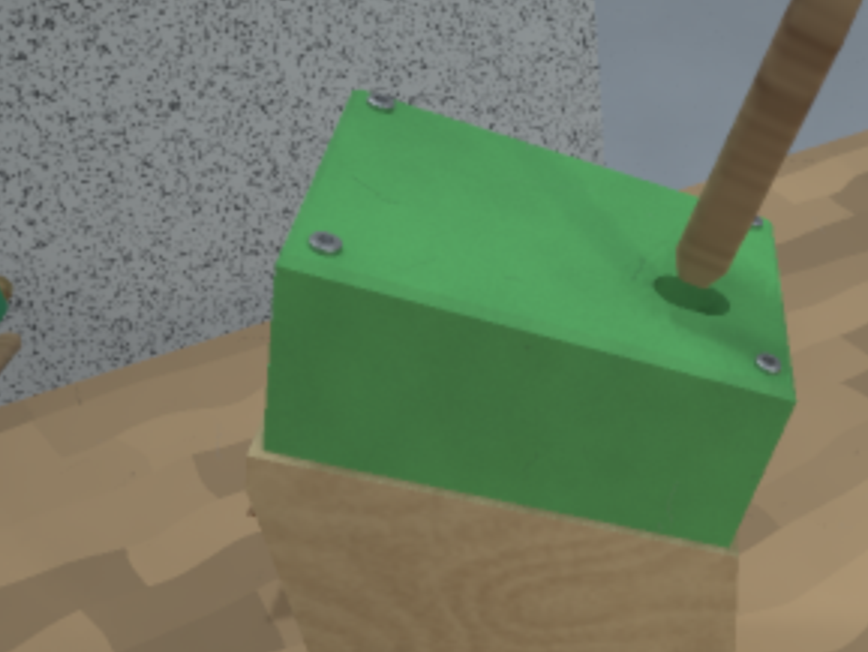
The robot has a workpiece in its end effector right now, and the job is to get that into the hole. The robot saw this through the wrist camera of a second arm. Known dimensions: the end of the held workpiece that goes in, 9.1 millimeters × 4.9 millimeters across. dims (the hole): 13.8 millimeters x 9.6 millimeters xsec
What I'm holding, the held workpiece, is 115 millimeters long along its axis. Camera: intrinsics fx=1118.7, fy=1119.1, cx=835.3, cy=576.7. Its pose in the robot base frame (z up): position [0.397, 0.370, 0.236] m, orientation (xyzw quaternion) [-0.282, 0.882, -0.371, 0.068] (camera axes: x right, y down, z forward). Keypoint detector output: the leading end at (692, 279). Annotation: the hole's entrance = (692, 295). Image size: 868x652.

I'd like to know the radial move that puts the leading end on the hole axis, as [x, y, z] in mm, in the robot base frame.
[3.1, -7.4, -0.7]
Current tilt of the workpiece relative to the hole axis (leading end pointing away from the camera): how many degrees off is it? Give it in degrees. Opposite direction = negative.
+2
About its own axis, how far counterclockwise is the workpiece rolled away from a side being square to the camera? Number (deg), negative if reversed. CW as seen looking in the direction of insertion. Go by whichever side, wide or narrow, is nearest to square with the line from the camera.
+14
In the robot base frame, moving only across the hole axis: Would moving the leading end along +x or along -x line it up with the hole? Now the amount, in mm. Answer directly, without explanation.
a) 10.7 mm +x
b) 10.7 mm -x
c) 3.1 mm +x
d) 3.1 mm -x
c
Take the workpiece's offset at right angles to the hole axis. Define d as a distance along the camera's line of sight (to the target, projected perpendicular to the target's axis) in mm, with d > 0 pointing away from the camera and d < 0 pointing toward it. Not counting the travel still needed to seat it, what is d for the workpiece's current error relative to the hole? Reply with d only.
-8.0
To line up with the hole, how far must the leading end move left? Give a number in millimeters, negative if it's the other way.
-0.8
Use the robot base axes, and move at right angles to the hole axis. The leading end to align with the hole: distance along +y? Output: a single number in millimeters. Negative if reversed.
-7.4
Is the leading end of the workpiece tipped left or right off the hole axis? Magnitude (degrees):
5 deg left
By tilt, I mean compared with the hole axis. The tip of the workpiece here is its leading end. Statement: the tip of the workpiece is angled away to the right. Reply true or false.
false
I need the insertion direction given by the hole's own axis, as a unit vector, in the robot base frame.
[0.23, 0.19, -0.95]
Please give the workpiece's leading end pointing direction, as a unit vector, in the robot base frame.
[0.32, 0.20, -0.92]
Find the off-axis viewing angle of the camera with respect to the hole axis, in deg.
60
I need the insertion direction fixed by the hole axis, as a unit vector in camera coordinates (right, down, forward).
[-0.38, 0.67, 0.64]
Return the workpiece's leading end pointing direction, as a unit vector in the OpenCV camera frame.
[-0.46, 0.61, 0.64]
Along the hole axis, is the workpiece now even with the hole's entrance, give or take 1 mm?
no
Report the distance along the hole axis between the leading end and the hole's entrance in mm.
7.5 mm
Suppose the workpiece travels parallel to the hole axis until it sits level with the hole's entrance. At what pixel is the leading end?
(679, 316)
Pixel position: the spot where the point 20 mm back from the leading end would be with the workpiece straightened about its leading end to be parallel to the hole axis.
(731, 168)
